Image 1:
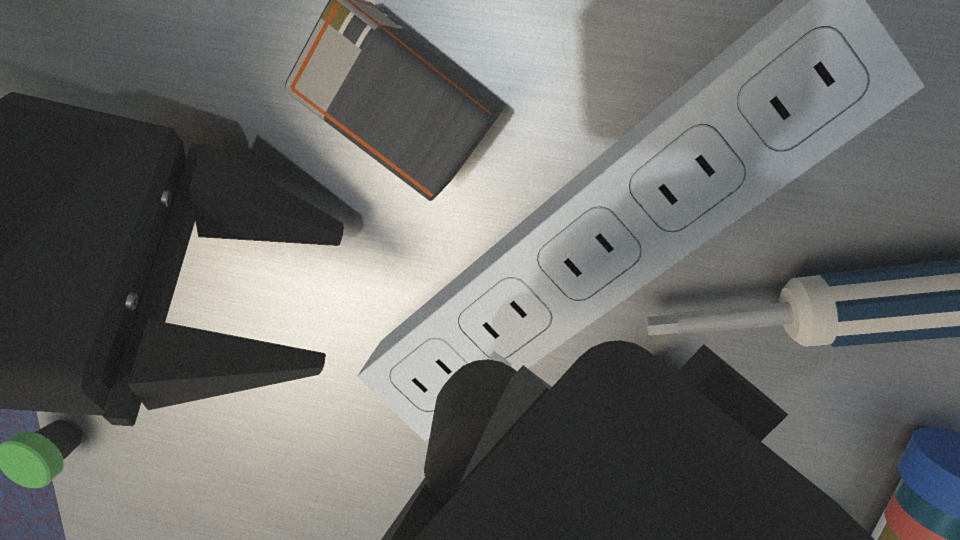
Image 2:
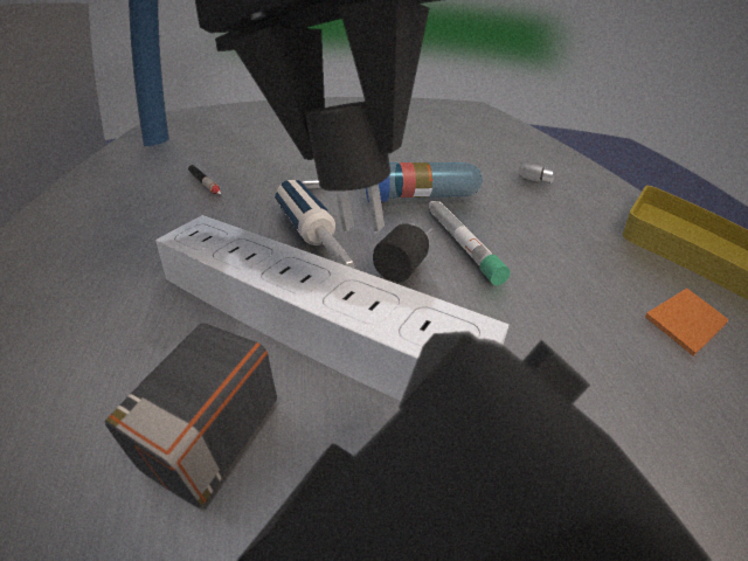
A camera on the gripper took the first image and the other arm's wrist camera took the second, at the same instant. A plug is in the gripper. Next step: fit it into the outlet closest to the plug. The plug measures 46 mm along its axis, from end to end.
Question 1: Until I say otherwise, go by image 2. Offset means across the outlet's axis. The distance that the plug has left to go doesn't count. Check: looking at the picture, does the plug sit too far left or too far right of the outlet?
Too far right
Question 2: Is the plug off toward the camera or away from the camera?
toward the camera
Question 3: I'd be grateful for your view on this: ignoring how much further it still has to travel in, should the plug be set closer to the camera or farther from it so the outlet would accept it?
farther
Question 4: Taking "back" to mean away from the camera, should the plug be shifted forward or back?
back
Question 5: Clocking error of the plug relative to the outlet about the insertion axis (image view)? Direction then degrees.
CCW 9 deg
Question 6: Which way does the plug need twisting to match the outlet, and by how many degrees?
Clockwise, 9°
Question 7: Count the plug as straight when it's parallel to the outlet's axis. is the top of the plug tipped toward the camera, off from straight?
no
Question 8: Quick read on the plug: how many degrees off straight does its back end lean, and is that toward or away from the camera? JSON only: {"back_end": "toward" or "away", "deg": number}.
{"back_end": "away", "deg": 6}
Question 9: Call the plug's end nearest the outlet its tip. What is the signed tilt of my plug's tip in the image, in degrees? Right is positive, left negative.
10°
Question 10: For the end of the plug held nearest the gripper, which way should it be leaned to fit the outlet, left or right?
right
